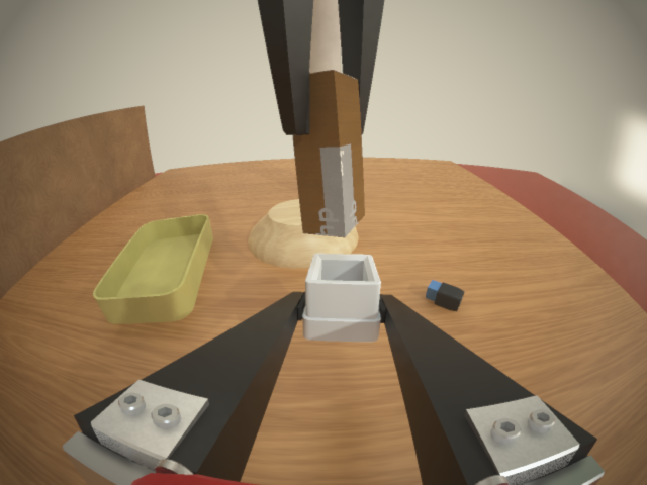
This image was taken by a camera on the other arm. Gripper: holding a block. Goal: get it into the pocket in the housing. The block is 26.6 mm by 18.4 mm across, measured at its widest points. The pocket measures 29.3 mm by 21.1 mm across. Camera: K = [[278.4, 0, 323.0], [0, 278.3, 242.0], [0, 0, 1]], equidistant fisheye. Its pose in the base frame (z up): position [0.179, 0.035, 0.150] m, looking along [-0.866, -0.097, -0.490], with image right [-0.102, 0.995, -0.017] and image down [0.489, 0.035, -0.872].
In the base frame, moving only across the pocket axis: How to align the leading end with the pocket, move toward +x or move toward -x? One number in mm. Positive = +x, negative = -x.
+0.9
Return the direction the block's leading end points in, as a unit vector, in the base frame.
[0.08, 0.07, -0.99]
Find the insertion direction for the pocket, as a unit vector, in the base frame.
[0.25, 0.00, -0.97]
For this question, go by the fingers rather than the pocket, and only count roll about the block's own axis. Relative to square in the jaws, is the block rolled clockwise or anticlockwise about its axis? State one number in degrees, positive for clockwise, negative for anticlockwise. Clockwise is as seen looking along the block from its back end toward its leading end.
-13
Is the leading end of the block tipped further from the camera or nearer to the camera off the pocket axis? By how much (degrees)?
9° further
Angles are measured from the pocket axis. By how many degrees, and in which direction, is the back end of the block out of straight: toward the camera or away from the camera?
9°, toward the camera
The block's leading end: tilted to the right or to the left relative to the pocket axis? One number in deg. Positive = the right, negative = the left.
+4
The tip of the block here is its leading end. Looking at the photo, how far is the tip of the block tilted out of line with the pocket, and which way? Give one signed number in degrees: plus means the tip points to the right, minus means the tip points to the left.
4°
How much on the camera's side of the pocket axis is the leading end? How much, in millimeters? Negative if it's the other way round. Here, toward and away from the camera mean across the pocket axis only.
-1.1
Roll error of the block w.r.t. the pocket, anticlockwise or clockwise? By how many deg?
21° clockwise
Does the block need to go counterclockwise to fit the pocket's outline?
Yes
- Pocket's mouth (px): (343, 266)
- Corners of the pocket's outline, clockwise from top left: (321, 255), (364, 256), (369, 279), (316, 277)
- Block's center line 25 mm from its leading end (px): (331, 167)
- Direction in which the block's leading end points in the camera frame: [0.08, 0.91, 0.41]
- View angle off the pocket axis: 70°
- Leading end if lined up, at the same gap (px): (344, 225)
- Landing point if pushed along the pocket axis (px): (335, 265)
